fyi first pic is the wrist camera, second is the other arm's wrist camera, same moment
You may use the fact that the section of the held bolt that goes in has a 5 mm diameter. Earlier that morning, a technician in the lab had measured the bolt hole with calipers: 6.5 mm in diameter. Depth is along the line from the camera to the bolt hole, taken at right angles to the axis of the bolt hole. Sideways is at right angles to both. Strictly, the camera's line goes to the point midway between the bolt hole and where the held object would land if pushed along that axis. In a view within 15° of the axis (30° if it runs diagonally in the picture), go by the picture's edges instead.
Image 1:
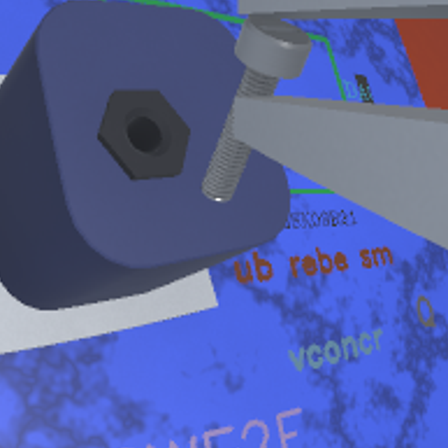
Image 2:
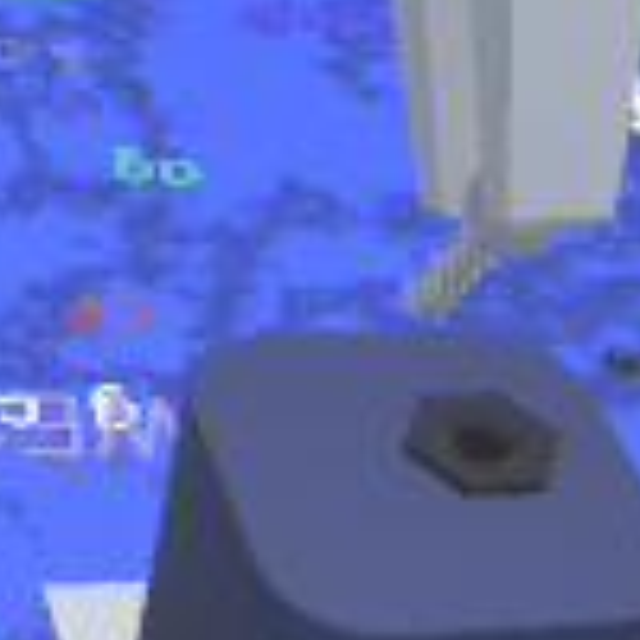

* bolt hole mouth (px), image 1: (147, 131)
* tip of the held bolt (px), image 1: (216, 192)
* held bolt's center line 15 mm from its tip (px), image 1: (249, 107)
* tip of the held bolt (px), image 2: (424, 298)
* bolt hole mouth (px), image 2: (483, 437)
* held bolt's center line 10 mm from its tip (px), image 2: (460, 260)
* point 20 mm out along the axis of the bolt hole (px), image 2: (529, 278)
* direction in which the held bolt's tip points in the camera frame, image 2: [-0.21, 0.33, 0.92]
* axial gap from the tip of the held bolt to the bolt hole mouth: 8.0 mm
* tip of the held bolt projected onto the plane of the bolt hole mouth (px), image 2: (408, 359)
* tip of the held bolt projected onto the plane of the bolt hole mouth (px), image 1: (188, 208)

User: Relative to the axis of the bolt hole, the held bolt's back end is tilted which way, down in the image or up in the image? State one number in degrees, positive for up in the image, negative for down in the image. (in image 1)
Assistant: 29.1

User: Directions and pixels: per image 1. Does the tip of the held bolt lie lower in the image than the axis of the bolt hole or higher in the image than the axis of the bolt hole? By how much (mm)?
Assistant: 13.8 mm lower

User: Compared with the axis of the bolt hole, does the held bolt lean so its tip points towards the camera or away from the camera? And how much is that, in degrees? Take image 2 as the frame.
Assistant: 28.0° away
